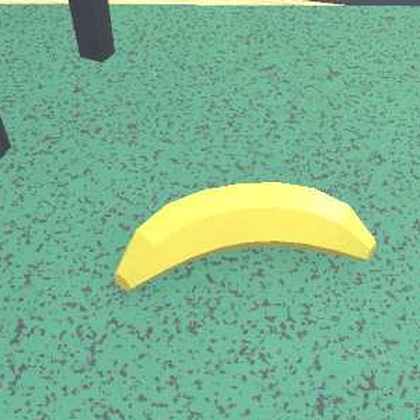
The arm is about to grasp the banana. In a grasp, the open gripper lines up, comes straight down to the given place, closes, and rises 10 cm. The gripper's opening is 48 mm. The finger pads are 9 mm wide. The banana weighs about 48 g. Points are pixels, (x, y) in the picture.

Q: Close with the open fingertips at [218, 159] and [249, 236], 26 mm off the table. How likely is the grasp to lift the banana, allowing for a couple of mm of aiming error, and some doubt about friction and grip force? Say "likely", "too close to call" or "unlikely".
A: too close to call
